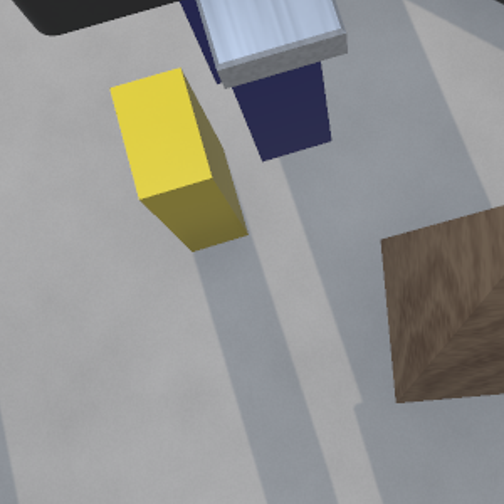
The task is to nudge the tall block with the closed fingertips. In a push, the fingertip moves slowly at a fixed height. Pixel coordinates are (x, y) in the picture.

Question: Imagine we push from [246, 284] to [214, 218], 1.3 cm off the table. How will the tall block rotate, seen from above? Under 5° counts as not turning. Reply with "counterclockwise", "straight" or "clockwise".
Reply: straight
